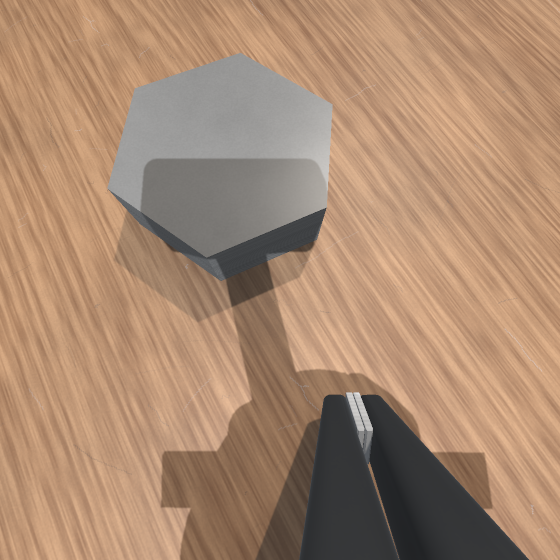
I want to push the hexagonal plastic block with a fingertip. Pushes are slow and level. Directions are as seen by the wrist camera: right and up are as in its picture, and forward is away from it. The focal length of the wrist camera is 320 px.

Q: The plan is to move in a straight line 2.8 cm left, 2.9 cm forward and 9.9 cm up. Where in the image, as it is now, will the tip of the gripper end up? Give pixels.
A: (270, 150)

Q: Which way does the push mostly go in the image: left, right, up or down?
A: up

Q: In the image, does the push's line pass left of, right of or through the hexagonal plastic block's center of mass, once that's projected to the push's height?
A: Right of it

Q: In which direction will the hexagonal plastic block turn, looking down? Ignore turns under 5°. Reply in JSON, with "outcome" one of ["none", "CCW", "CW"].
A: {"outcome": "CCW"}
